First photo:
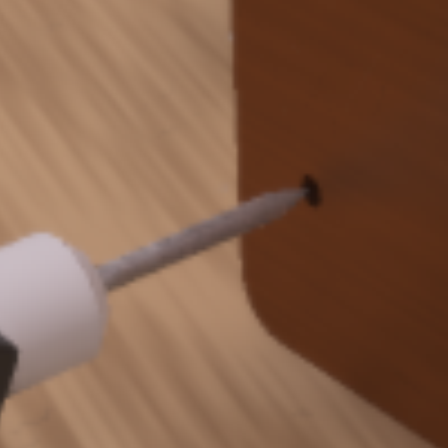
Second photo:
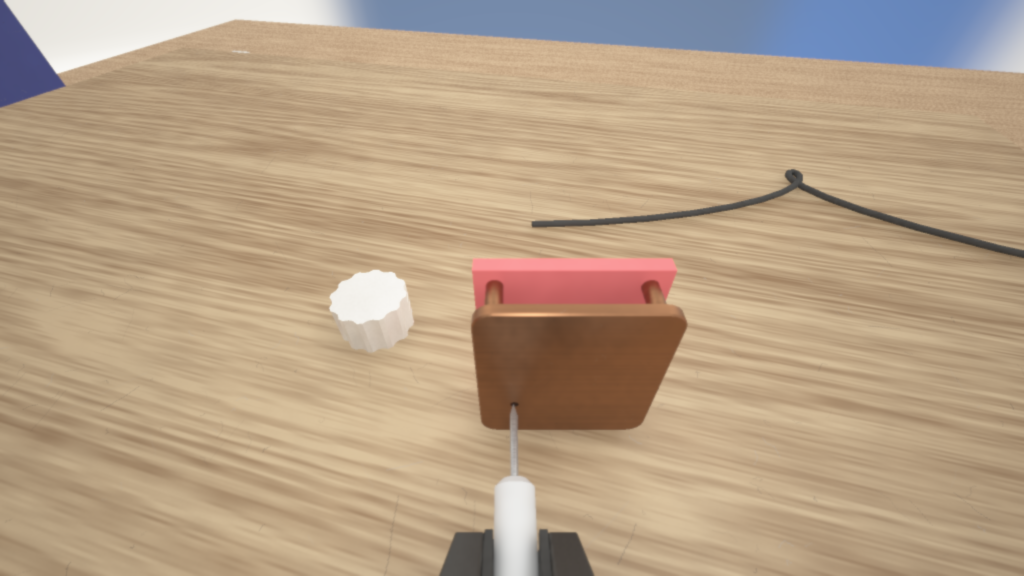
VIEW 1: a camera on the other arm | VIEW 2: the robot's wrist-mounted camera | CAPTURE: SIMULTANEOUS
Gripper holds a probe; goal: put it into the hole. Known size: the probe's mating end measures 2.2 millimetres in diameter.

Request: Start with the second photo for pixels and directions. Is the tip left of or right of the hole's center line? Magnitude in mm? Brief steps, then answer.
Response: Tip at (513, 404), hole at (514, 404)
Gap along the axis ≈ 0.2 mm
Pushed straight in, it lands at (513, 404)
Its miss has a component of 1.0 px left
Scale that way ≈ 3.23 px/mm
Offset = 1.0 / 3.23 = 0.3 mm
Final answer: 0.3 mm left
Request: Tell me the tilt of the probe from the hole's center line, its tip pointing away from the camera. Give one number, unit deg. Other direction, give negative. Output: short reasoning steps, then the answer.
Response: If it were straight, the probe would be seen about 60° from end-on
It's seen about 64° from end-on
Its back end leans 64 - 60 = 4° away from the camera, so its tip points towards the camera
Final answer: -4
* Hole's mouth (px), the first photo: (311, 191)
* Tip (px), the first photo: (307, 191)
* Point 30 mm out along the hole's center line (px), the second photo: (514, 509)
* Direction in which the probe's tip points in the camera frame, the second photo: [-0.01, -0.74, 0.68]
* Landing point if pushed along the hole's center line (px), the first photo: (309, 190)
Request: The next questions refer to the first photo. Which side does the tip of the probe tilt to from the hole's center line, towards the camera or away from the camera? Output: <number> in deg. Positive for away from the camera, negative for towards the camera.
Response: -1
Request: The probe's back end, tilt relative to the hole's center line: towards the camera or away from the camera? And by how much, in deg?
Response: 1° away
